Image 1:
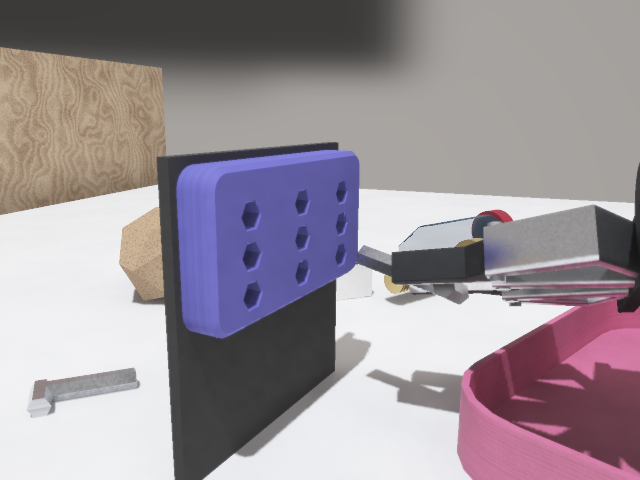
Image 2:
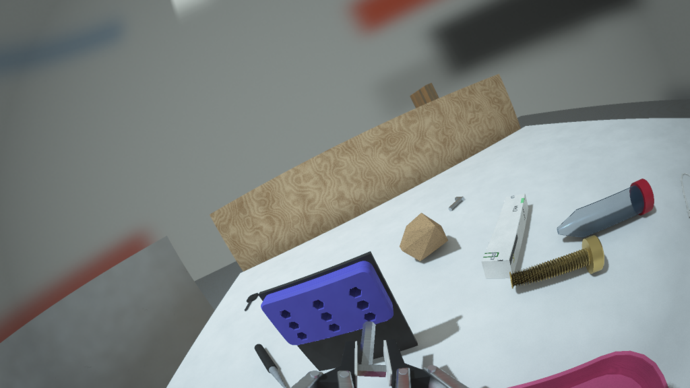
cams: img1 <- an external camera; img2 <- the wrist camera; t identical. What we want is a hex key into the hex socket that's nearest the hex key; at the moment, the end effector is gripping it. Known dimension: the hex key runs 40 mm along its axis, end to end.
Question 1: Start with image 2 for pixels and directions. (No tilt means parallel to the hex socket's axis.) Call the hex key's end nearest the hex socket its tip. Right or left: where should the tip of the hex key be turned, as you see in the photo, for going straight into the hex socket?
left

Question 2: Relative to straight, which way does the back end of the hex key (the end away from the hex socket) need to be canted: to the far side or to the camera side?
Camera side

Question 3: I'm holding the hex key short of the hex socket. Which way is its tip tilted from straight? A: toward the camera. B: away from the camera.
A

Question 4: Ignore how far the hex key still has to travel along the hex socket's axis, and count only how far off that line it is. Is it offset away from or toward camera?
Toward
